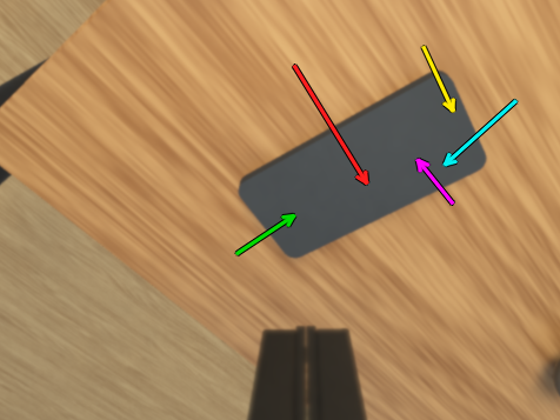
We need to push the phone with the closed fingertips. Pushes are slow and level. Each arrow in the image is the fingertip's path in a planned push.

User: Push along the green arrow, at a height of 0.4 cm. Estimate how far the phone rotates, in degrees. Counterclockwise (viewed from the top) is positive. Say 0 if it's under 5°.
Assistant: 0

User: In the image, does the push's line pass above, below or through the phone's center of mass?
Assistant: Through it

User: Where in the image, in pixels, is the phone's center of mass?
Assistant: (359, 173)

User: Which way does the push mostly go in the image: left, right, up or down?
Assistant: right

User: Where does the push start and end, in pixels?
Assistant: From (237, 253) to (293, 215)
